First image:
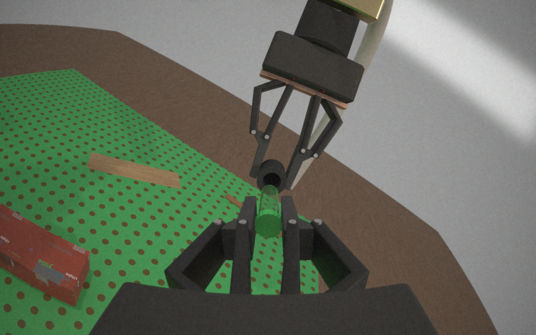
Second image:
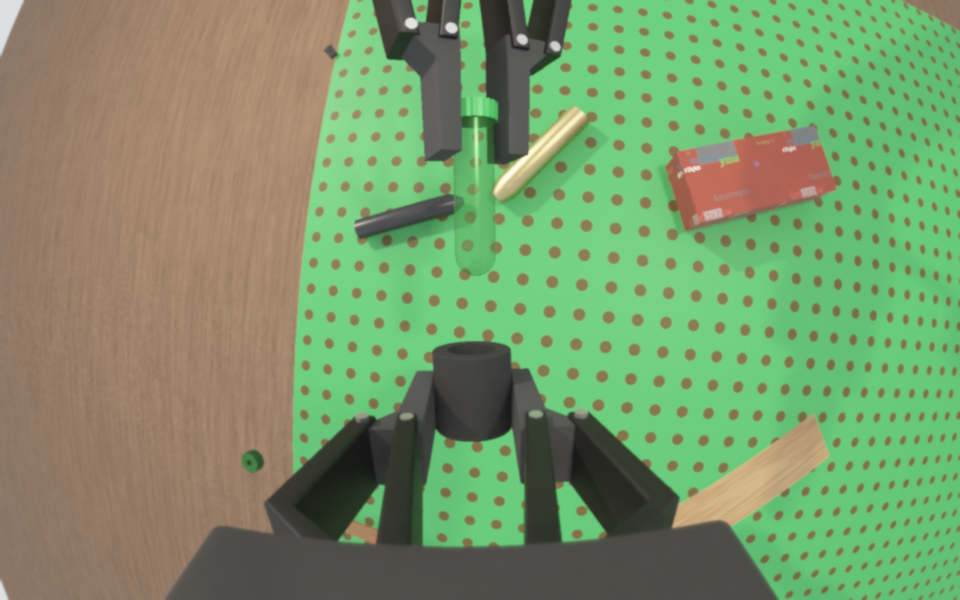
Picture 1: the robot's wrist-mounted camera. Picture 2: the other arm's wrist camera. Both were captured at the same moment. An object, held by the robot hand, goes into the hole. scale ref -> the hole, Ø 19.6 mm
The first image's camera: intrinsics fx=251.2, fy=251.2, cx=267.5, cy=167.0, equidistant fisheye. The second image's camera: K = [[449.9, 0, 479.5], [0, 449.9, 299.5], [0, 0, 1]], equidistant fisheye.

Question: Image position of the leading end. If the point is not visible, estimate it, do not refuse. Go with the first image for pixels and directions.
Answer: x=269, y=190
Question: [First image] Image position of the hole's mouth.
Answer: x=271, y=181
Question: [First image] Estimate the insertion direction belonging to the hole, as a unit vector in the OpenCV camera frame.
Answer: [0.01, -0.28, 0.96]
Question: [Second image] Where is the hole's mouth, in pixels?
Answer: x=471, y=349
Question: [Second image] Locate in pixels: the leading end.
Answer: x=475, y=275
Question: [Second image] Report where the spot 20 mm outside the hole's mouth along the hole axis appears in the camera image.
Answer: x=470, y=299
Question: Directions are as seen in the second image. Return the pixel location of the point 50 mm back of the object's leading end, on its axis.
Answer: x=473, y=148
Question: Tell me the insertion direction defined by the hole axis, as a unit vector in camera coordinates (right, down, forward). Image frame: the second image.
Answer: [0.02, 0.99, 0.12]
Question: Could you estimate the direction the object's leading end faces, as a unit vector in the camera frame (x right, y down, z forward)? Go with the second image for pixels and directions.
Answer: [0.02, 0.99, 0.12]
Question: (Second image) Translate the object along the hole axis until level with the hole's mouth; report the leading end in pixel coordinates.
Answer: x=477, y=349
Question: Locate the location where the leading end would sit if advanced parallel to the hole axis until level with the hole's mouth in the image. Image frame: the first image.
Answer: x=269, y=180
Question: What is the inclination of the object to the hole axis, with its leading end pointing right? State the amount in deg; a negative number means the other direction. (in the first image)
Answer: 0
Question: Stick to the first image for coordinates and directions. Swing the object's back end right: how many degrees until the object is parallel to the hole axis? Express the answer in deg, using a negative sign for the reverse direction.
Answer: 0
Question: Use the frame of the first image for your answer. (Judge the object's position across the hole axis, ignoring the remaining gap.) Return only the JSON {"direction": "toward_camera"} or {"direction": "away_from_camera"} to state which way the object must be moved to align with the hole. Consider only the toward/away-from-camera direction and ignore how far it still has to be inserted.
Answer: {"direction": "away_from_camera"}
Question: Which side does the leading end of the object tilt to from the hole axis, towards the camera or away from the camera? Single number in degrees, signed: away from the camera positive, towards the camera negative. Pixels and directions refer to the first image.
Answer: 0
